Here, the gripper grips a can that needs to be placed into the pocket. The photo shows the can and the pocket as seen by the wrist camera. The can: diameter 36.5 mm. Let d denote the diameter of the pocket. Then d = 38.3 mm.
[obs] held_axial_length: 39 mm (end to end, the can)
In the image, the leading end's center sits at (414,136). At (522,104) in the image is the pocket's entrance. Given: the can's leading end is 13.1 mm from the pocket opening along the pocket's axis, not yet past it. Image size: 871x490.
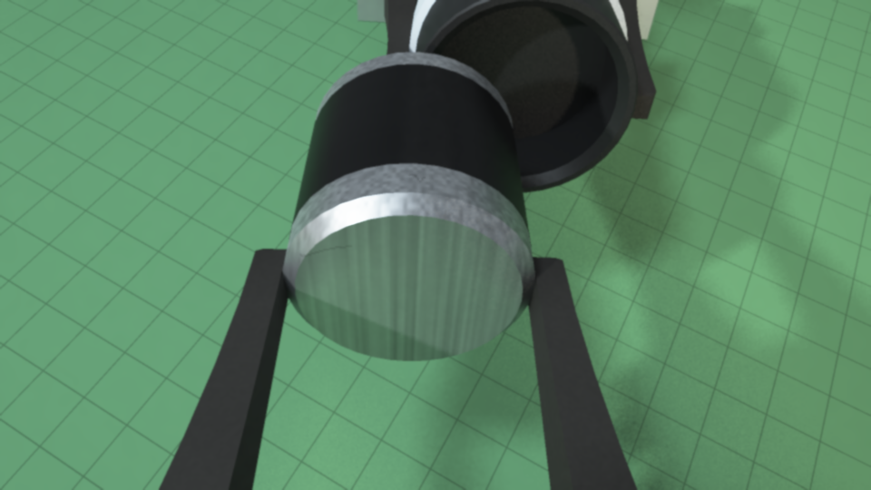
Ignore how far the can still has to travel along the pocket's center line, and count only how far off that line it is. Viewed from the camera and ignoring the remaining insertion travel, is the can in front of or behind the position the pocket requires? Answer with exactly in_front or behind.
in_front

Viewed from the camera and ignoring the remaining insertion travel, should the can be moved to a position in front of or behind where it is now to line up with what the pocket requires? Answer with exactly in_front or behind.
behind

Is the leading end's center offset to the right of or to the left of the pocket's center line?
Left

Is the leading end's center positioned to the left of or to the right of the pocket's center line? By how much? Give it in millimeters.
Left, 21 mm

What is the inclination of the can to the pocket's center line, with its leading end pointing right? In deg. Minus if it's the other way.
-2

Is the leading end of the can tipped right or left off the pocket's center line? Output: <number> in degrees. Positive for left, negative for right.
2

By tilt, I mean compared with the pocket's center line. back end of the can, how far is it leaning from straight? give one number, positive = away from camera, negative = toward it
+4°

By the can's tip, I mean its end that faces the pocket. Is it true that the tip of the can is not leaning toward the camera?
No
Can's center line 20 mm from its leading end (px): (412,208)
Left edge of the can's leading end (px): (328,139)
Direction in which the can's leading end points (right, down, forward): [0.00, -0.72, 0.70]
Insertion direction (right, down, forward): [0.04, -0.67, 0.74]
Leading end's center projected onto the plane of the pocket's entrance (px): (418,100)
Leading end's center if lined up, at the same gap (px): (526,140)
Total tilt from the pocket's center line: 4°
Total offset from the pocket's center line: 21 mm
